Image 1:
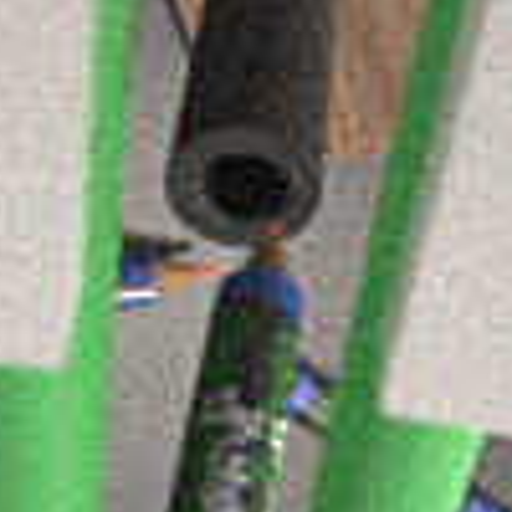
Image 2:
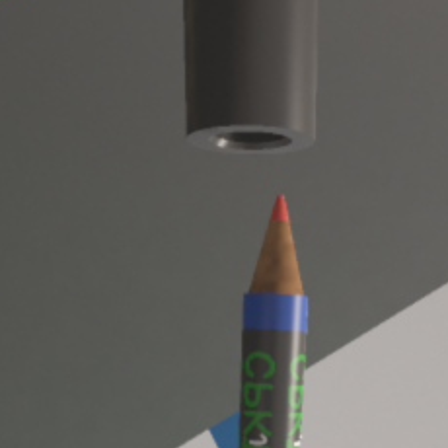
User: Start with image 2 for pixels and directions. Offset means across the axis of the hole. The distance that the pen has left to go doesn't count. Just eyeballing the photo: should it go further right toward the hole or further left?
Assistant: It should go further left.
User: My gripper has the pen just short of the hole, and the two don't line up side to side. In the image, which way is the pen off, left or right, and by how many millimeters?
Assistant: Right, 3.9 mm
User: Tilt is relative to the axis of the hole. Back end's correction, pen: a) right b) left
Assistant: a
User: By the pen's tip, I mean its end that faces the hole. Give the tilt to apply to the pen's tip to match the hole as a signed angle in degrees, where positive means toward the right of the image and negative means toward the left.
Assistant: -2°
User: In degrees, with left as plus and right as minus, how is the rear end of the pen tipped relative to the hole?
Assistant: +2°
